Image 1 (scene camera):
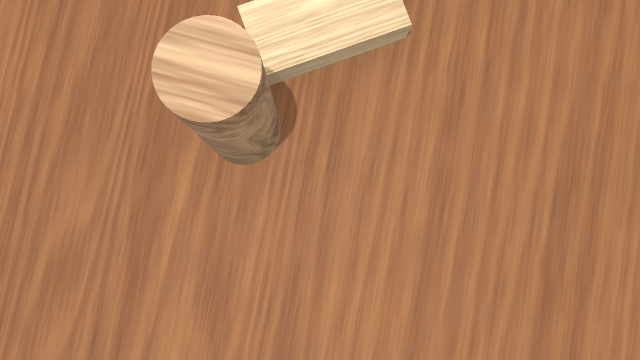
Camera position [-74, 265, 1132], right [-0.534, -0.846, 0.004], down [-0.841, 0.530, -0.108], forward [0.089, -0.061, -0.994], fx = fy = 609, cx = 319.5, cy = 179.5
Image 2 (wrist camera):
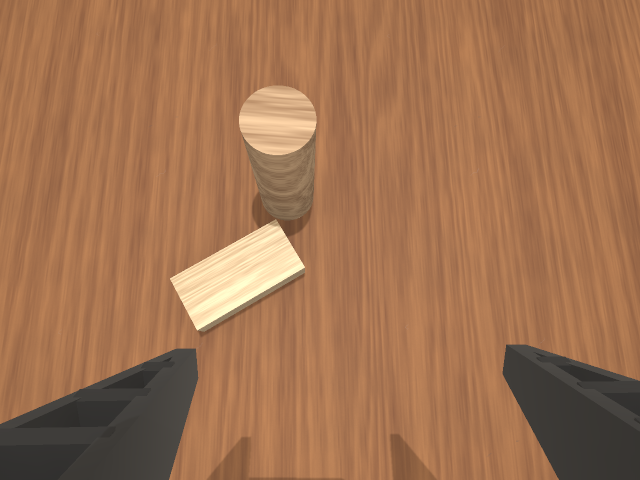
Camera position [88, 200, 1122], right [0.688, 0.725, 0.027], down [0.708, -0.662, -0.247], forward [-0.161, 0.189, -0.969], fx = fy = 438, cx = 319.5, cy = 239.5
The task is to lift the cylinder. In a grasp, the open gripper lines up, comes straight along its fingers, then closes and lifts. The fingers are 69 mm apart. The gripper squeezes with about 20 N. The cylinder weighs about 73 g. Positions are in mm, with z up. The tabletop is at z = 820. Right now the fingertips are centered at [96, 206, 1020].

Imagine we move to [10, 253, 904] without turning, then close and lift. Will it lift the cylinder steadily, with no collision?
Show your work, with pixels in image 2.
Open fingertips: [215, 171] and [344, 171]
Their height above the table: 84 mm
Way in: clear.
The fingers overlap it by 10 mm from their tips.
They meet a corner or a slope.
That's too steep for friction to hold.
Answer: No.

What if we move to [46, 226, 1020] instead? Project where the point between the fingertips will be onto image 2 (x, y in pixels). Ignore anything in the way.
[268, 152]

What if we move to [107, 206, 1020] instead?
[387, 398]
